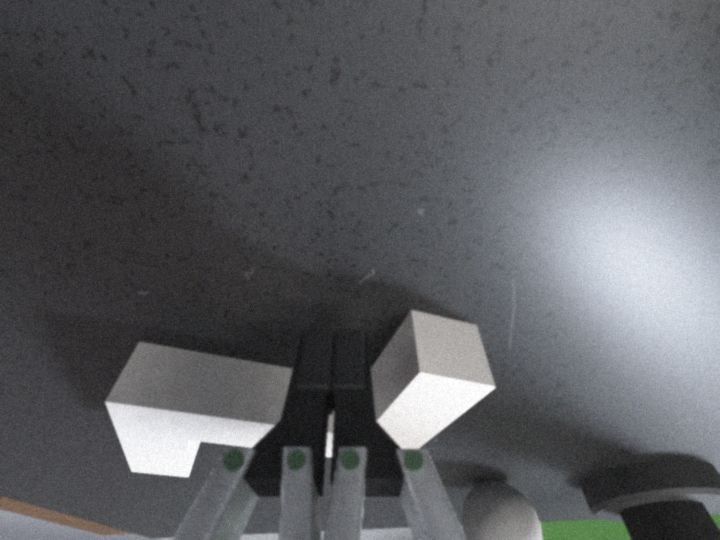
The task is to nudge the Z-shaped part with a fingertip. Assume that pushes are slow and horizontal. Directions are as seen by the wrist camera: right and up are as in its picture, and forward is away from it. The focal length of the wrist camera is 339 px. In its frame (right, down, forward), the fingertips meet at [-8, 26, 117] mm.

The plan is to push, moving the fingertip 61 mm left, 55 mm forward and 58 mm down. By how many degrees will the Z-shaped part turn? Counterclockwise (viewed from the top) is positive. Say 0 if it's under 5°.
20

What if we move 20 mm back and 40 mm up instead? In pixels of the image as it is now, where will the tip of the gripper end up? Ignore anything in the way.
[330, 222]

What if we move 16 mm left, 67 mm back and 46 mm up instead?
[194, 137]

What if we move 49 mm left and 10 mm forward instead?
[207, 339]
